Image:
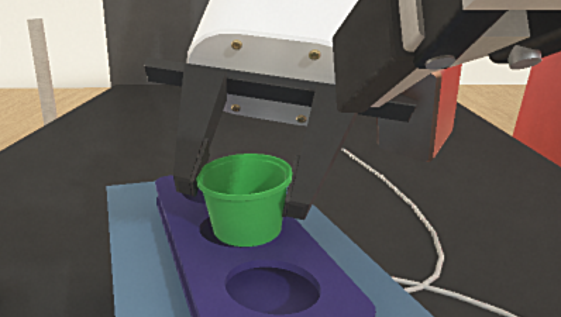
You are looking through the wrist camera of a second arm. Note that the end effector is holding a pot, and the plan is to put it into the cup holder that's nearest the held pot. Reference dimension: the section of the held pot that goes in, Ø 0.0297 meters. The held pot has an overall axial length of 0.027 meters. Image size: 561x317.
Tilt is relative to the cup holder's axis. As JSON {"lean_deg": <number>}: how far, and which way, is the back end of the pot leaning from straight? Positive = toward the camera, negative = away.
{"lean_deg": 5}
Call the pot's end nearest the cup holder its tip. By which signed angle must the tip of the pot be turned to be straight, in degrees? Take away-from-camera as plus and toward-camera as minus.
-5°
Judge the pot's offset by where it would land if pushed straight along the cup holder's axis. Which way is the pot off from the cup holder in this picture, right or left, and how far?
Right, 4.5 mm
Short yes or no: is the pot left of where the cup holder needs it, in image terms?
No
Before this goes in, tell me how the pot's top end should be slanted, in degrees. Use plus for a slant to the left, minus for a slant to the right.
-4°
